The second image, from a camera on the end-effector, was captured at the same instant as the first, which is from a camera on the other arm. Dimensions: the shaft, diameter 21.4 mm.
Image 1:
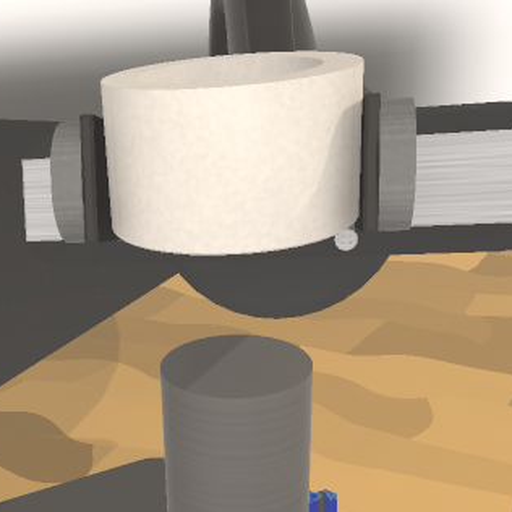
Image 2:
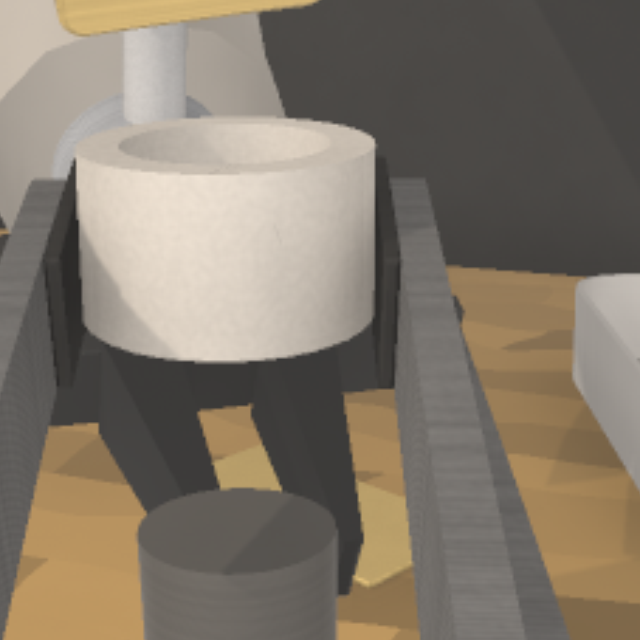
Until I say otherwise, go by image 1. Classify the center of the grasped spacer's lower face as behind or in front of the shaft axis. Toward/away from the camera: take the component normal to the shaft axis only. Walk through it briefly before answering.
Image 1: bottom at [232, 219], shaft at [235, 364]
Image 2: bottom at [228, 313], shaft at [236, 528]
Let g be the gap along the axis, d the offset away from image 1's camera, and s the offset to the right in image 1
s ≈ -0.1 mm
In image 1 it looks 18.4 mm out along the axis: 0.91 g + 0.42 d = 18.4
In image 2 it looks 22.6 mm out along the axis: 0.9 g - 0.43 d - 0.01 s = 22.6
Solving: g = 22.6 mm, d = -5.2 mm
Final answer: in front

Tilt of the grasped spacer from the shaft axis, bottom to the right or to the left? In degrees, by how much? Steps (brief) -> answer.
Bottom at [232, 219]
10 mm back along its center line: [230, 139]
If it were straight, that would be at [231, 139]
The difference has a component of 1.0 px to the left
At about 8.3 px/mm, that's 1.0 / 8.3 = 0.1 mm
Its back end leans asin(0.1 / 10) = 1° that way, so its bottom points to the right
Final answer: 1° right

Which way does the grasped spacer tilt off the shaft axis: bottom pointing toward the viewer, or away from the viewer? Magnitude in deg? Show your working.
Bottom at [232, 219]
10 mm back along its center line: [230, 139]
If it were straight, that would be at [231, 139]
The difference has a component of 0.4 px away from the viewer
At about 1.73 px/mm, that's 0.4 / 1.73 = 0.2 mm
Its back end leans asin(0.2 / 10) = 1° that way, so its bottom points toward the viewer
Final answer: 1° toward
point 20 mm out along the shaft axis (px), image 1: [233, 228]
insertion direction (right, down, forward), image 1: [0.09, 0.89, 0.44]
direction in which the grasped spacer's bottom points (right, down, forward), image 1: [0.10, 0.90, 0.42]
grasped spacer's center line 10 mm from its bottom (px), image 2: [226, 221]
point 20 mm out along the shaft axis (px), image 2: [230, 352]
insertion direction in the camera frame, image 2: [0.02, 0.97, 0.24]
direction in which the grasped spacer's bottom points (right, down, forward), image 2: [0.01, 0.97, 0.26]
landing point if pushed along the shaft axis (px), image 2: [235, 509]
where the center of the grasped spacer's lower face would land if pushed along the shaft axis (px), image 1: [234, 379]

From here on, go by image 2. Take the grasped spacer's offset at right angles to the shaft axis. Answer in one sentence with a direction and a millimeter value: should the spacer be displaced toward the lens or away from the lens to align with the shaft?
It should be displaced 5.0 mm toward the lens.
